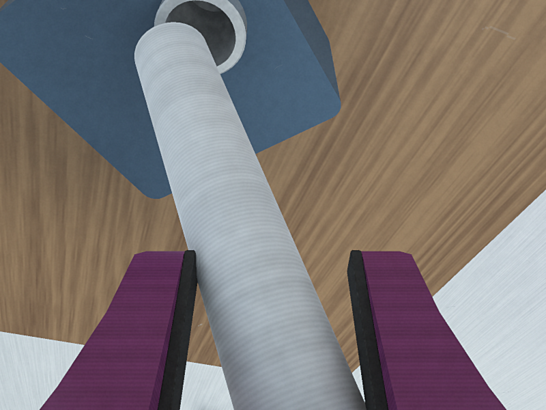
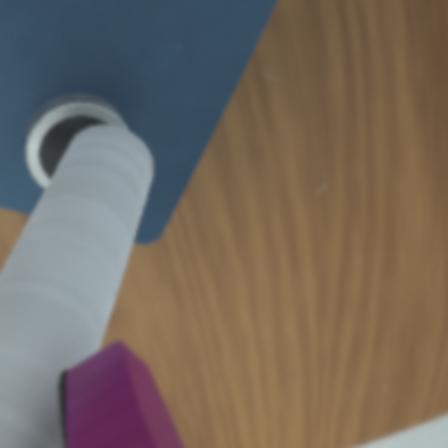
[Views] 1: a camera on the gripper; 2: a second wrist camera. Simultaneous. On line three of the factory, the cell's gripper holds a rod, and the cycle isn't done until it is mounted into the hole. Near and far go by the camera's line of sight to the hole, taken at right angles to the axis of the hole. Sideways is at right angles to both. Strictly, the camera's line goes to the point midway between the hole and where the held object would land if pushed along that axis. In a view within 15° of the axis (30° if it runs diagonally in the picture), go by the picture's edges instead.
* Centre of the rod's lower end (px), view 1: [172, 56]
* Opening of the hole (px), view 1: [200, 36]
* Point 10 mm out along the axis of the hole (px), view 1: [194, 59]
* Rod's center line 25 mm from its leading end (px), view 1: [204, 145]
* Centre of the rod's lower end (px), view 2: [109, 164]
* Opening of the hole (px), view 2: [80, 153]
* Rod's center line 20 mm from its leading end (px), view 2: [79, 236]
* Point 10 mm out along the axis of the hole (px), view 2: [87, 178]
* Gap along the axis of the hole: 9.5 mm
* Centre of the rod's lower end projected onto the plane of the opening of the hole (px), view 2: [100, 141]
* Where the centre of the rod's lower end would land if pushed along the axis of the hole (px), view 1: [179, 33]

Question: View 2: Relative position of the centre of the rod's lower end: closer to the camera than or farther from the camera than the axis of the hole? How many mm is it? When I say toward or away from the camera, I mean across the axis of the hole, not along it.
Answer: 1.1 mm closer

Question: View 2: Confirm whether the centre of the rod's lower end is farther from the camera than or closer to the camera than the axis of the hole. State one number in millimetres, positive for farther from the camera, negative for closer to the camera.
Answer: -1.1

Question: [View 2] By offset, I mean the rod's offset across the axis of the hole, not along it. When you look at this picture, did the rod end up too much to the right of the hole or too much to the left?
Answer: right

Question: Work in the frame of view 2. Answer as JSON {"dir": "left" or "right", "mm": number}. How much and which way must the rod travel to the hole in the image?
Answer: {"dir": "left", "mm": 4.2}

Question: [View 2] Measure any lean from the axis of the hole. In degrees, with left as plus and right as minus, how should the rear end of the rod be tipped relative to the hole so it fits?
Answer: -22°
